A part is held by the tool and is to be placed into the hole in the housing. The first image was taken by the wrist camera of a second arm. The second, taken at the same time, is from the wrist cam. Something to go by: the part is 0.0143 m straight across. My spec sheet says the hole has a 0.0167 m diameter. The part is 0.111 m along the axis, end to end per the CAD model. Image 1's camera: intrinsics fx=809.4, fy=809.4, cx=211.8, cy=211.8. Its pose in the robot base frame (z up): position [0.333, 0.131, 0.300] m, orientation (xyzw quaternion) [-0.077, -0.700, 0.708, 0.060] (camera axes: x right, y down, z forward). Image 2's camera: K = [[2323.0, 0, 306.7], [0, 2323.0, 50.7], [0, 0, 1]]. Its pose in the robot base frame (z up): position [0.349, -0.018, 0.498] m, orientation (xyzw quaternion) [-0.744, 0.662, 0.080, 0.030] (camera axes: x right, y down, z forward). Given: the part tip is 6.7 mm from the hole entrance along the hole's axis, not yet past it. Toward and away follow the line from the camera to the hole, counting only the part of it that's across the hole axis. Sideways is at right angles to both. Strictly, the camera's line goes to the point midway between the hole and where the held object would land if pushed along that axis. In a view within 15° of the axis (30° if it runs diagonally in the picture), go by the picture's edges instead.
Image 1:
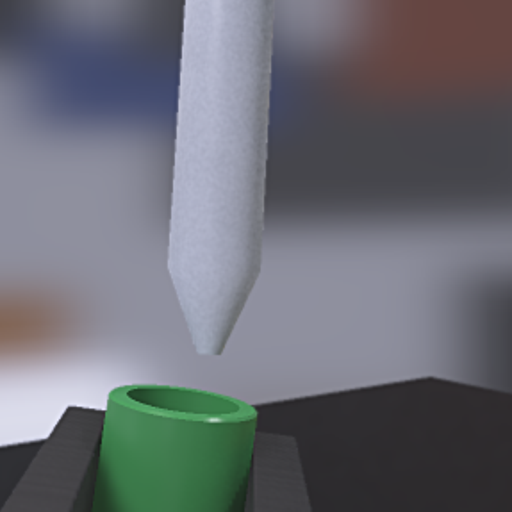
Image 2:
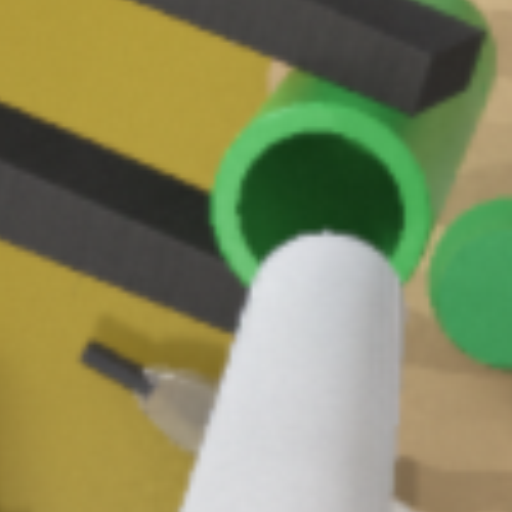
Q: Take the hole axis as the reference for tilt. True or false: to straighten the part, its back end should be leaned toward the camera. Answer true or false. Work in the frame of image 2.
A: false
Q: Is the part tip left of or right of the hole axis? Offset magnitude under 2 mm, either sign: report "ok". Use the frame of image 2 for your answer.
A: right
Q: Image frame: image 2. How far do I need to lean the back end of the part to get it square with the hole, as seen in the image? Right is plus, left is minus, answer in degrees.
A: -4.5°
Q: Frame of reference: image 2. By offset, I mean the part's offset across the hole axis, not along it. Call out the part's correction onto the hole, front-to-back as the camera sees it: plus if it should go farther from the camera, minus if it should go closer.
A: -2.1 mm
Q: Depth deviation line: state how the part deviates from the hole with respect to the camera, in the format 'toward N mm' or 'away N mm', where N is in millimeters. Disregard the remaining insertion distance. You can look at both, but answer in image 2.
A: away 2.1 mm
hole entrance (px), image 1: (183, 400)
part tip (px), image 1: (208, 354)
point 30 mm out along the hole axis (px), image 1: (211, 197)
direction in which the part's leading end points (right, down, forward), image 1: [-0.06, 0.99, -0.14]
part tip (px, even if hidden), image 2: (334, 271)
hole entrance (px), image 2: (320, 212)
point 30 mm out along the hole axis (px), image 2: (260, 314)
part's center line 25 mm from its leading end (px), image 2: (319, 352)
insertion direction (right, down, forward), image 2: [0.18, -0.22, 0.96]
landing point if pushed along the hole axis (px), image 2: (345, 250)
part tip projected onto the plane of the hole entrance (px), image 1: (202, 398)
